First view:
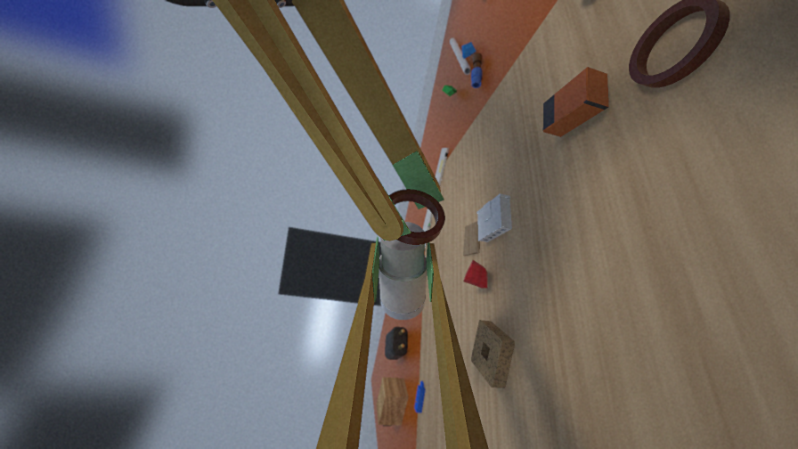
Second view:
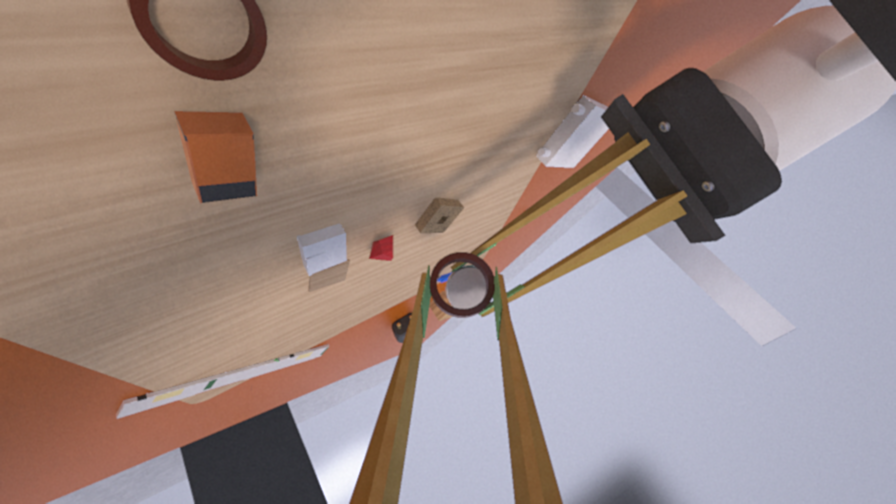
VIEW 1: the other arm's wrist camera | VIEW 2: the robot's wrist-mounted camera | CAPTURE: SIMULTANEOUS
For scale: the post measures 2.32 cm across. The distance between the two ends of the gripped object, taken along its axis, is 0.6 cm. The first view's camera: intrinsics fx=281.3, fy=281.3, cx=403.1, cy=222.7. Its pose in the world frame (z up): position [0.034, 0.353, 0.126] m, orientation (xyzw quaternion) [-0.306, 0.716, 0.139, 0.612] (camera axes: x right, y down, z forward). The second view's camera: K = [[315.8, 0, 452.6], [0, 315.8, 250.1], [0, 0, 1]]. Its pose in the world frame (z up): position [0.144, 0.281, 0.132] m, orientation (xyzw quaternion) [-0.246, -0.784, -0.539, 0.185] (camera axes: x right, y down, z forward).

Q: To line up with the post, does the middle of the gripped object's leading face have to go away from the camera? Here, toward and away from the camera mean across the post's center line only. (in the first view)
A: No
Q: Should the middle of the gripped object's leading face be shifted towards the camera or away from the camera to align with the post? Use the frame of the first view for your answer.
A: Towards
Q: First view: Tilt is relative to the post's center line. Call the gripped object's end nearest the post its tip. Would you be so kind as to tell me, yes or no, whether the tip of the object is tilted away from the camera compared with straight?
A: Yes
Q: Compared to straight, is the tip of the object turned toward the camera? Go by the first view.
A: No
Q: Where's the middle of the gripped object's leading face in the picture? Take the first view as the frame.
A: (411, 219)
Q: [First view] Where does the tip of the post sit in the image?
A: (402, 235)
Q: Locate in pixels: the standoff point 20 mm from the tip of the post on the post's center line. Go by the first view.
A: (402, 202)
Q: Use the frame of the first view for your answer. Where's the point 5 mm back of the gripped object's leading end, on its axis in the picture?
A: (413, 212)
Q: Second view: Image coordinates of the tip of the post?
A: (470, 290)
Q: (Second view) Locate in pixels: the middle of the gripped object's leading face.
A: (461, 285)
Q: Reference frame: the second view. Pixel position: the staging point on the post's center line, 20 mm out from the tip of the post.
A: (471, 292)
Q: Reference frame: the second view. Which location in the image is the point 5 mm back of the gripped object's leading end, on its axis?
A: (462, 283)
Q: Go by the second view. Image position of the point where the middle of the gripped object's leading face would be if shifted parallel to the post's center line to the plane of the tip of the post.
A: (461, 285)
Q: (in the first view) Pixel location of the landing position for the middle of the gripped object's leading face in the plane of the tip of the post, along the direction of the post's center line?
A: (411, 232)
